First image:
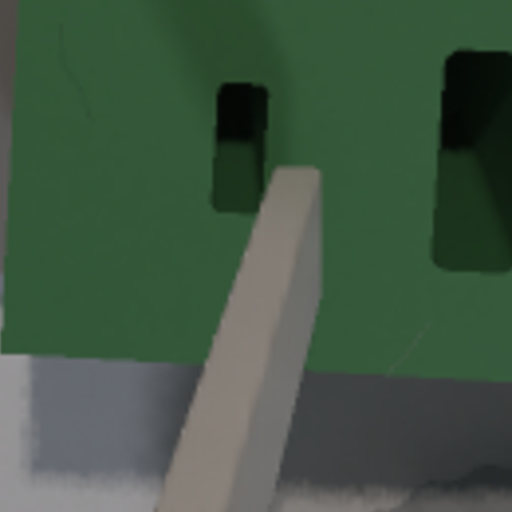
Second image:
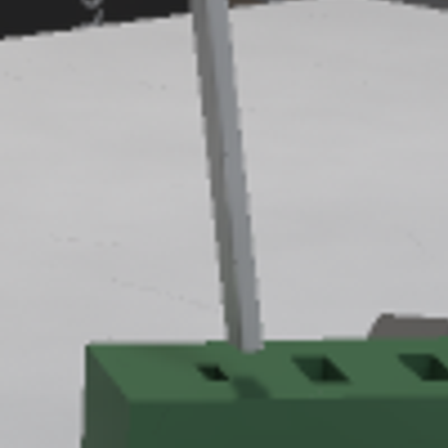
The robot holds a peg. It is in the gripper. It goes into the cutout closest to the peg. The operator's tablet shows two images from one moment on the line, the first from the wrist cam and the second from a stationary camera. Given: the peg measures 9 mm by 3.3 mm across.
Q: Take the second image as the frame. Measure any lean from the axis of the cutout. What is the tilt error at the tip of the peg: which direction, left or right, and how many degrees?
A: Right, 9°
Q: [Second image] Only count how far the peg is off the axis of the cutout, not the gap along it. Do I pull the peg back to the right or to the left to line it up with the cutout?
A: left
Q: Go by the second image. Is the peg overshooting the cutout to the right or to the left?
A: right
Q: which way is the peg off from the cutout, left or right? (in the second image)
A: right
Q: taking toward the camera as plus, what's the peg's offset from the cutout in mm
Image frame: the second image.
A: +2.8 mm
